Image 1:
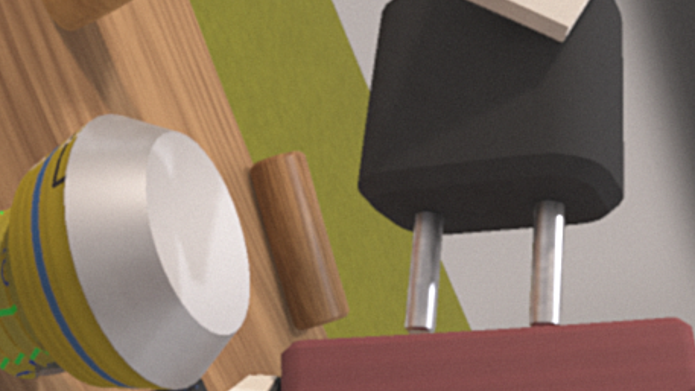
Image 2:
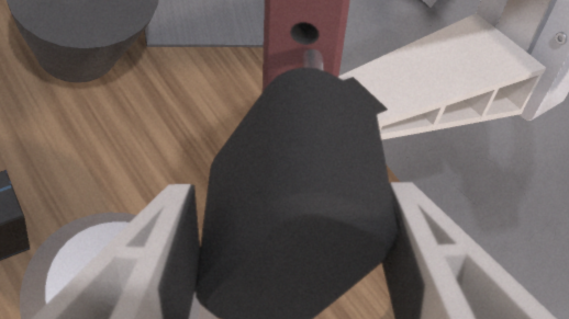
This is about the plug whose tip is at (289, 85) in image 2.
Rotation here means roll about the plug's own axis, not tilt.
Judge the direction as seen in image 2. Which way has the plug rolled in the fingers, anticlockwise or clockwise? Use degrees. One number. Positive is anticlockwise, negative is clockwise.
-32
